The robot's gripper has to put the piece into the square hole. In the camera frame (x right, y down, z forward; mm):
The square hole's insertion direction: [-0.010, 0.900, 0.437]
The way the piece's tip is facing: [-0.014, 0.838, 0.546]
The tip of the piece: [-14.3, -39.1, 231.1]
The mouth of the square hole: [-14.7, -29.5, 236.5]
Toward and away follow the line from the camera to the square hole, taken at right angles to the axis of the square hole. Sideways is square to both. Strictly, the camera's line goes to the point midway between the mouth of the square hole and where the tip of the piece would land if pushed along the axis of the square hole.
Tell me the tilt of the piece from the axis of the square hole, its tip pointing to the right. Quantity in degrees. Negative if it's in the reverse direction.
0
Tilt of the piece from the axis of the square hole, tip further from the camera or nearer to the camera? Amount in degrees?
7° further
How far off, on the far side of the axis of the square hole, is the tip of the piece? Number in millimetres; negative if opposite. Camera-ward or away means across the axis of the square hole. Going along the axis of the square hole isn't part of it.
-0.7
